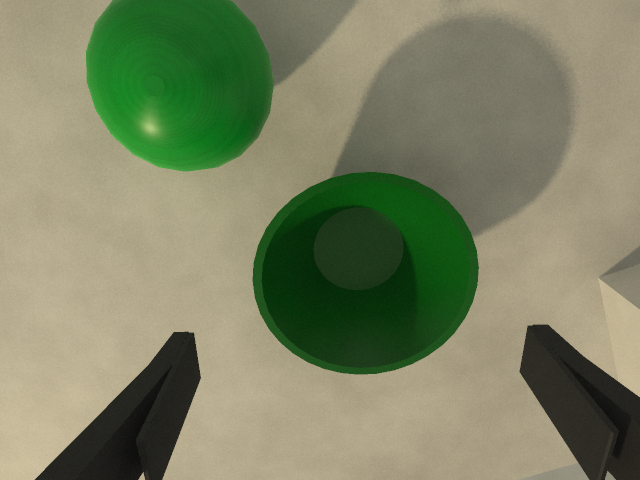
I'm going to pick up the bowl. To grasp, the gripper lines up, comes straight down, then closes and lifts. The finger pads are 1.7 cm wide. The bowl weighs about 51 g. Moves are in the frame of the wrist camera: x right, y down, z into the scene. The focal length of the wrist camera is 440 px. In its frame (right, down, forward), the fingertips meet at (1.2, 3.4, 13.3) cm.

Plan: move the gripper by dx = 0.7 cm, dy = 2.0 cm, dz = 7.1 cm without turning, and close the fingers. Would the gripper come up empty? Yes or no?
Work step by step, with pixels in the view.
Open fingertips: (254, 358) and (466, 354)
Their height above the table: 1.8 cm
Way in: clear.
The fingers overlap it by 1.8 cm from their tips.
They only catch its edge, so the first finger pushes it aside.
Answer: Yes

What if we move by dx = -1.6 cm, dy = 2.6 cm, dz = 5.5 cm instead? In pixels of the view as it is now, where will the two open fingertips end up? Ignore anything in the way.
(196, 381) and (425, 377)

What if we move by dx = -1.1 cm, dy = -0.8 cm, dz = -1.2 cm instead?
(145, 337) and (502, 329)

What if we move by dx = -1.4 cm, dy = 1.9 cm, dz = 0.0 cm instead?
(152, 418) and (477, 412)
